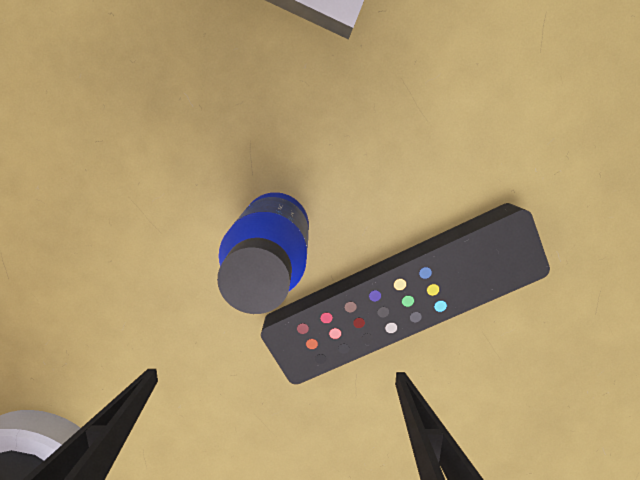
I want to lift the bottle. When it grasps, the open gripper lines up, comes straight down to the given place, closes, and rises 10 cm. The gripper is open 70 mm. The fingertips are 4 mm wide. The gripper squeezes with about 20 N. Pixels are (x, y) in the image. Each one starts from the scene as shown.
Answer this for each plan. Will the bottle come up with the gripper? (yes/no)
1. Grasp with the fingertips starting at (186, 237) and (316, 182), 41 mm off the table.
no
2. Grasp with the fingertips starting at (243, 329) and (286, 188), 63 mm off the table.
yes
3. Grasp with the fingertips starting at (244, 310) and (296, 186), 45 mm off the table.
yes
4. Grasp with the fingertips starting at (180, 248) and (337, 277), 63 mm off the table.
yes
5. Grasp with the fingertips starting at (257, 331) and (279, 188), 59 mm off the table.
yes
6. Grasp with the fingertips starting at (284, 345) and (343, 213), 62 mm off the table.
no
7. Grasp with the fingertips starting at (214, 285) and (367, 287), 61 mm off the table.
no
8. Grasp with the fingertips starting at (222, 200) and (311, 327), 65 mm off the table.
yes
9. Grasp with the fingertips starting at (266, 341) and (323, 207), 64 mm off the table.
no
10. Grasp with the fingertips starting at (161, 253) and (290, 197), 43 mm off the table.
no
